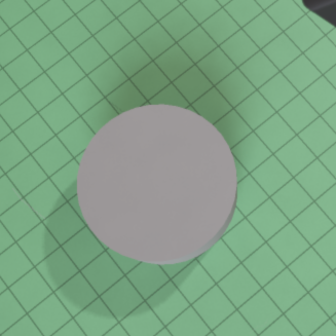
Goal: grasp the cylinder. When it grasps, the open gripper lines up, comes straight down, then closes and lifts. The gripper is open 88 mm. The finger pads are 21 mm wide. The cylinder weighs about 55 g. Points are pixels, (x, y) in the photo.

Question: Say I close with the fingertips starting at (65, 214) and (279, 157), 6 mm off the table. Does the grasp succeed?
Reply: Yes
